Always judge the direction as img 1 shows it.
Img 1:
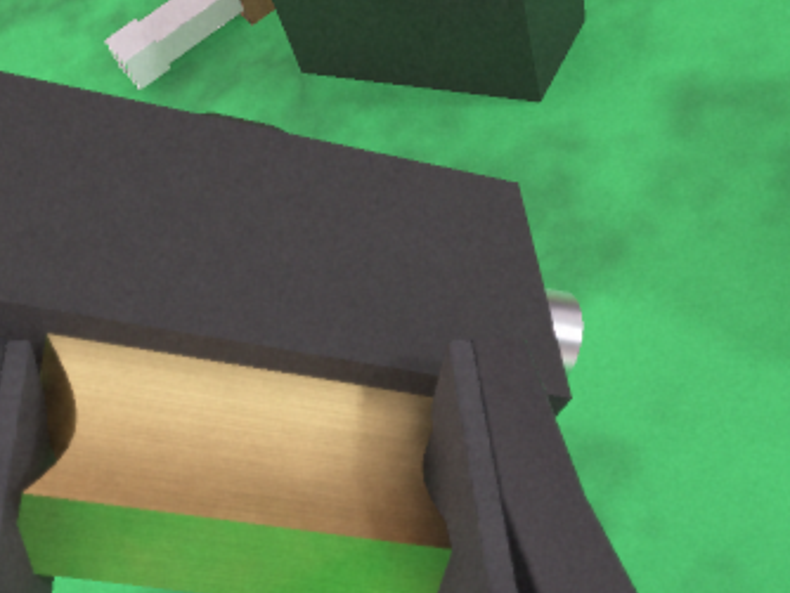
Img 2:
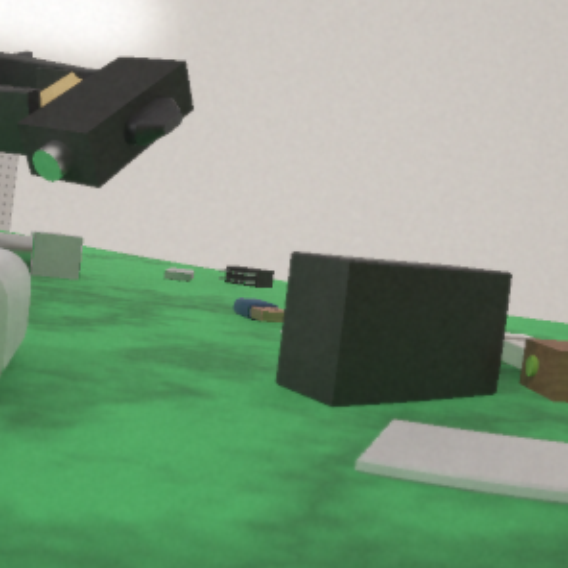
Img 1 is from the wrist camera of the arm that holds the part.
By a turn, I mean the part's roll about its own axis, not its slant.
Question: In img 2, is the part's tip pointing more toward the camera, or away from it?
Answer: Toward
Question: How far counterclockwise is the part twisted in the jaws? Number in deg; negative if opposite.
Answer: -15
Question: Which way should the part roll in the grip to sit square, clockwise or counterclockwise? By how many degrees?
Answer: 15 degrees counterclockwise
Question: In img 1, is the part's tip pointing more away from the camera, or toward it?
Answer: Away
